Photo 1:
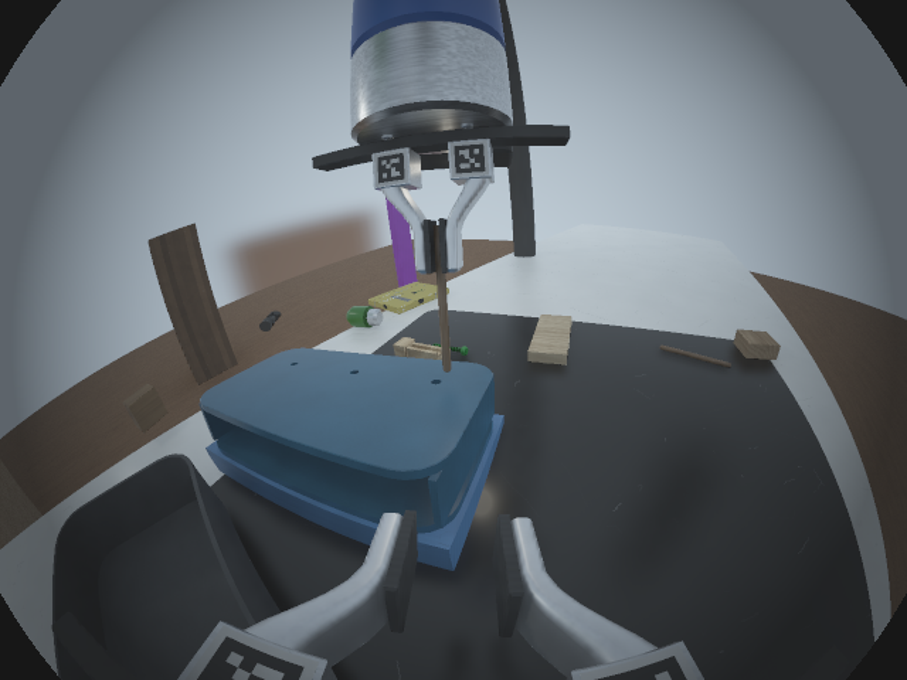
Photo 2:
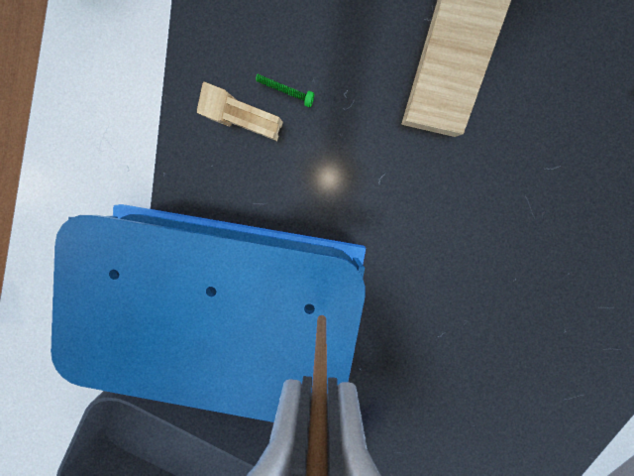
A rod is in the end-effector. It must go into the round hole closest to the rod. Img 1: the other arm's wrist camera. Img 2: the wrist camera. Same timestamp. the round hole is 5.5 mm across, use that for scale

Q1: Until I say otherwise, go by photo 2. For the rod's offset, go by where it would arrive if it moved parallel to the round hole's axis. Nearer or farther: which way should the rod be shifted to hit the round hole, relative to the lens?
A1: Nearer
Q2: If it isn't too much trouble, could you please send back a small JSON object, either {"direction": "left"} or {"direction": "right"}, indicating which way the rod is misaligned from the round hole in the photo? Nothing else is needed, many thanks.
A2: {"direction": "right"}
